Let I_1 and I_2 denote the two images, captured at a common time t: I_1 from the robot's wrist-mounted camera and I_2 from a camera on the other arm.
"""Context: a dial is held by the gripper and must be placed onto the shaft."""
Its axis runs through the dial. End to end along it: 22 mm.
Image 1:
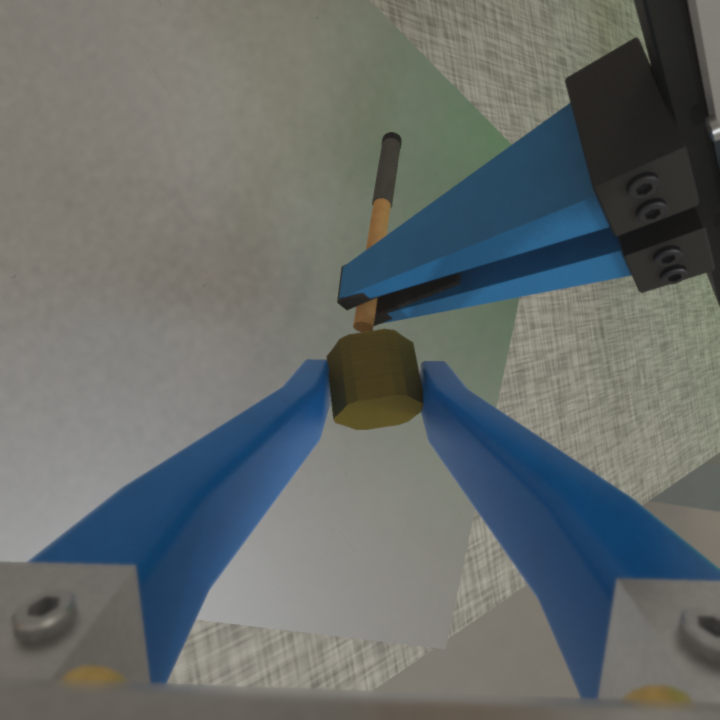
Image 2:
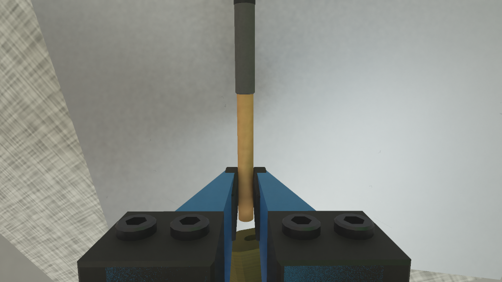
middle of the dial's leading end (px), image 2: (251, 237)
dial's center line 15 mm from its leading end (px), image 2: (257, 269)
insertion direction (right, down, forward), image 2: [0.00, -0.97, -0.23]
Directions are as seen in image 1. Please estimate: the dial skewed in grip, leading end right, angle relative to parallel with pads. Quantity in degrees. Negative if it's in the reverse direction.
-9
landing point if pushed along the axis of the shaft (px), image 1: (373, 329)
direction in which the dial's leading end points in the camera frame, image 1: [-0.12, -0.88, 0.45]
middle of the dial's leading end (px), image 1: (370, 350)
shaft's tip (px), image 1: (363, 327)
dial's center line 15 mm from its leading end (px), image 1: (376, 392)
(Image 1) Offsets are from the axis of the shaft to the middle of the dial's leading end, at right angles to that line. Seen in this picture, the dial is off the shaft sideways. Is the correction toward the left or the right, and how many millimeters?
Toward the left, 3.4 mm
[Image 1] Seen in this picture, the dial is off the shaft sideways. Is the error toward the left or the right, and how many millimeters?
Toward the right, 3.4 mm
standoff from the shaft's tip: 8.5 mm
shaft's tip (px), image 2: (245, 218)
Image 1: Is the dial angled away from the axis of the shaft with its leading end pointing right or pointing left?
left
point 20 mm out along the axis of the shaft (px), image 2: (246, 256)
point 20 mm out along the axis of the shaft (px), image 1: (354, 380)
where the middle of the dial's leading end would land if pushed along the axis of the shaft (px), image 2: (251, 220)
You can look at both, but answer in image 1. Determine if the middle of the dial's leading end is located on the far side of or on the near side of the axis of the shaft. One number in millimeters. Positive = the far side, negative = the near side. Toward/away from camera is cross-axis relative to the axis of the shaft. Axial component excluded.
0.3
